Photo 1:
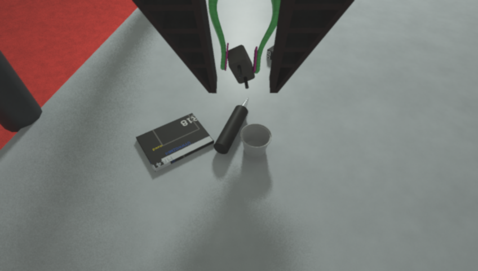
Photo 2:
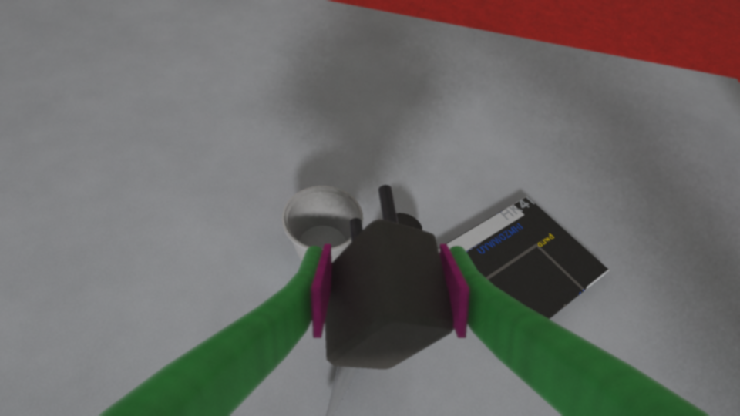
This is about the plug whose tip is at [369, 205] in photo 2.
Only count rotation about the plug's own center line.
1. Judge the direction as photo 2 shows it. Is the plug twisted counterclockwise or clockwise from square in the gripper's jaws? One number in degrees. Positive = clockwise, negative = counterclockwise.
31
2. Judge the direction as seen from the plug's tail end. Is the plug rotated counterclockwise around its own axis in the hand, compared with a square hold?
No
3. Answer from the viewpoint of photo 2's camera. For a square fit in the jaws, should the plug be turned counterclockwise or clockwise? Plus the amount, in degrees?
31° counterclockwise
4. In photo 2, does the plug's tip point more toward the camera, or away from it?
Away
